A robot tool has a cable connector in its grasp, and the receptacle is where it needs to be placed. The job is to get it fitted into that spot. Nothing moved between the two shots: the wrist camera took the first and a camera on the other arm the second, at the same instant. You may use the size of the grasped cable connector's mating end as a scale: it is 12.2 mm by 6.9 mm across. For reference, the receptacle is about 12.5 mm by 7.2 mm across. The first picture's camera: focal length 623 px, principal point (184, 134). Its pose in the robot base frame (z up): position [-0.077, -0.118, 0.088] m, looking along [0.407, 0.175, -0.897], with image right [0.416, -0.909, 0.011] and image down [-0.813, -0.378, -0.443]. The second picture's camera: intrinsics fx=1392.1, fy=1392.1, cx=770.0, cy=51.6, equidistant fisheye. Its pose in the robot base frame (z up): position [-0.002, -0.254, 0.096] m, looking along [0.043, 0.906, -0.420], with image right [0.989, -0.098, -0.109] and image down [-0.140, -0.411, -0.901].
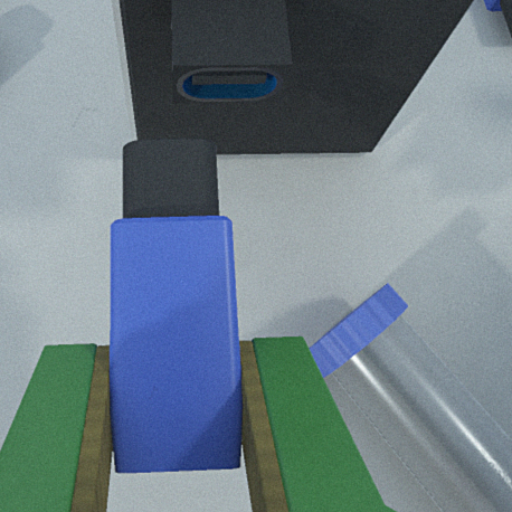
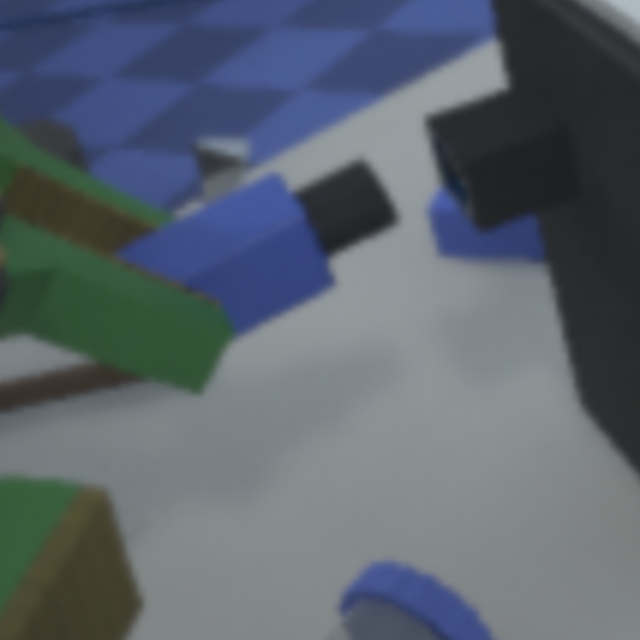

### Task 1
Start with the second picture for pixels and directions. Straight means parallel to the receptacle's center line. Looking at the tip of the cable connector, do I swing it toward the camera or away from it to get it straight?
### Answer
Away
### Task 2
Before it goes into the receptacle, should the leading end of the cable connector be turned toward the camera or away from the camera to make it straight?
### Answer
away
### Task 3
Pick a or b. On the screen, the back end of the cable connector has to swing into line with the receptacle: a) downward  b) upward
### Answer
b
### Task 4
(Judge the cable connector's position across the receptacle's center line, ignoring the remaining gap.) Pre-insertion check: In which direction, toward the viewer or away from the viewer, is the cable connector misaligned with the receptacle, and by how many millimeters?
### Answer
Away from the viewer, 8.5 mm
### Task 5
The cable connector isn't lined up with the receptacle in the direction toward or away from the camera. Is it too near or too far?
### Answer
Too far
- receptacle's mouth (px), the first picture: (229, 85)
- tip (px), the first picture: (169, 146)
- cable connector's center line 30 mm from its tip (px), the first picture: (175, 392)
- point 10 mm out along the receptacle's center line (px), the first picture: (233, 153)
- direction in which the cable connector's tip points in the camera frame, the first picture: [-0.03, -0.95, 0.32]
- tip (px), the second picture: (380, 188)
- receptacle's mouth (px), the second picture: (450, 174)
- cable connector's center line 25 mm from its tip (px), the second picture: (206, 278)
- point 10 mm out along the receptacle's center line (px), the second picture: (374, 201)
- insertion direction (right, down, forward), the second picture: [0.85, -0.30, 0.43]
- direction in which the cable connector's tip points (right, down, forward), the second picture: [0.82, -0.43, 0.38]
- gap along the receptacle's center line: 7.5 mm
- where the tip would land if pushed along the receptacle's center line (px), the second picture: (435, 169)
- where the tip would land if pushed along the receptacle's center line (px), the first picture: (168, 96)
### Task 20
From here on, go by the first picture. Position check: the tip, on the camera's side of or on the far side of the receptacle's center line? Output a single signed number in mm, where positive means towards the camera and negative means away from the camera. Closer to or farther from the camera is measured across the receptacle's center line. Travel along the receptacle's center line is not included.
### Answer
-2.5
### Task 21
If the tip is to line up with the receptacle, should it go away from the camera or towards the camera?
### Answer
towards
